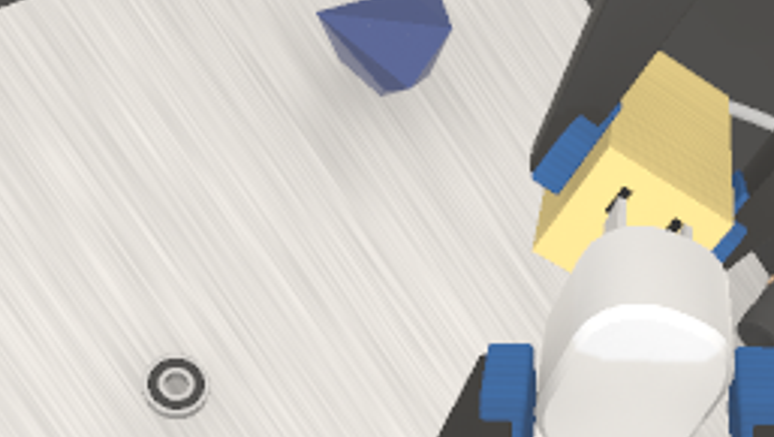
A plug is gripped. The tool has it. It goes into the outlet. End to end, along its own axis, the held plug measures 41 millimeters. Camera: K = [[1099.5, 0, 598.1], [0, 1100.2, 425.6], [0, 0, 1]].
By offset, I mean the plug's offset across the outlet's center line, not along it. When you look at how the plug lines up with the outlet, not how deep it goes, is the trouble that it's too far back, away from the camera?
No
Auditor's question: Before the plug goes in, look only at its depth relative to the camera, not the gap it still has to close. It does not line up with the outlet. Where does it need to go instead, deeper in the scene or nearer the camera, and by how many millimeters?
Deeper in the scene, 16.6 mm
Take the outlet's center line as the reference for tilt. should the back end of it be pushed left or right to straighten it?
left
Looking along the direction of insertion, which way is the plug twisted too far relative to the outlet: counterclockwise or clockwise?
counterclockwise
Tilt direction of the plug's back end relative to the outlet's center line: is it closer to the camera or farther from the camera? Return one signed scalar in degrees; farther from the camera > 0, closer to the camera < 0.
1
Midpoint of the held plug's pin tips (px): [635, 246]
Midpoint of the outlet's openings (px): [630, 234]
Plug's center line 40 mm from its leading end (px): [632, 397]
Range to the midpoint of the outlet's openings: 23.3 cm
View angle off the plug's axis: 35 deg
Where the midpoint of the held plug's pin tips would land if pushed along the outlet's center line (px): [641, 163]
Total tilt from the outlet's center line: 2 deg
